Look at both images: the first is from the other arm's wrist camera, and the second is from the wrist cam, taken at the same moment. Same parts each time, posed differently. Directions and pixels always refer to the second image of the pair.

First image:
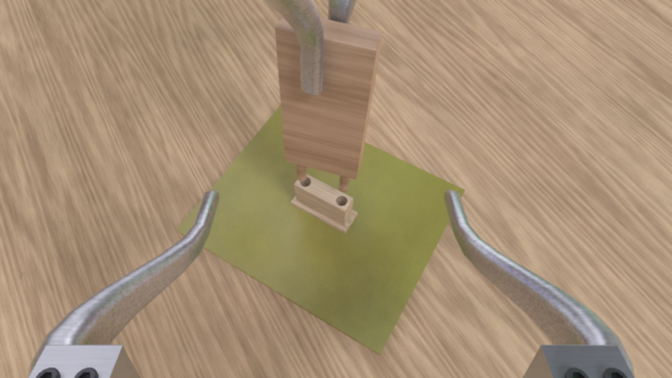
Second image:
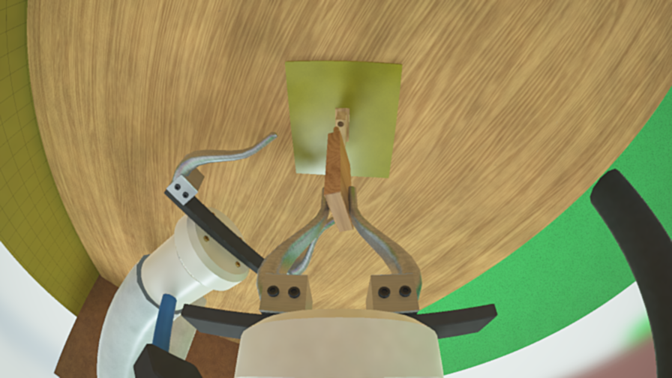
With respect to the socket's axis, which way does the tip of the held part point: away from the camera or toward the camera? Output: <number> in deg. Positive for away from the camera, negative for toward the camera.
1

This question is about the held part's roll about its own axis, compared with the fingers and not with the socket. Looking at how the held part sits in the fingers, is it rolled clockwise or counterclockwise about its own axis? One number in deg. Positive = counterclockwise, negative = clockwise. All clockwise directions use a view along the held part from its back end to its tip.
15

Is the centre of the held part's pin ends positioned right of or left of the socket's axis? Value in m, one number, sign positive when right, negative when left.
-0.0002
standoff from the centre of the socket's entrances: 0.0072 m

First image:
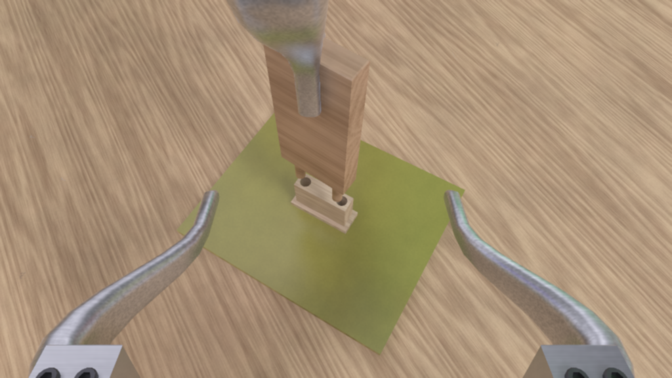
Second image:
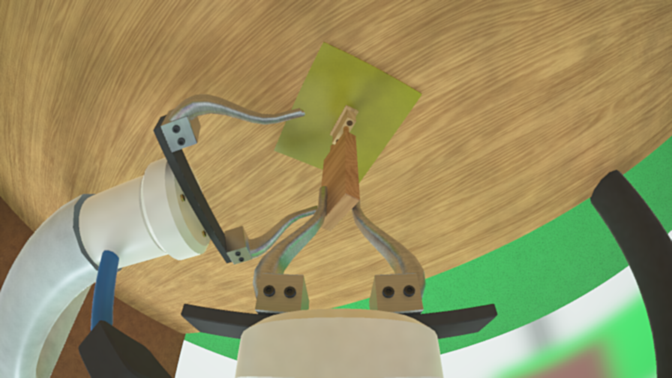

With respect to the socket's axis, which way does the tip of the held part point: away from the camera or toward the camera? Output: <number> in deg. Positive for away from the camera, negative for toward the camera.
-1

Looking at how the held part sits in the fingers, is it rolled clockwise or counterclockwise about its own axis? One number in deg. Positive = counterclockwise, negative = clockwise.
-31

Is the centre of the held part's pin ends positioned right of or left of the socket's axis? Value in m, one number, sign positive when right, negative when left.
-0.0035
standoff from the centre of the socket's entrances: 0.0106 m
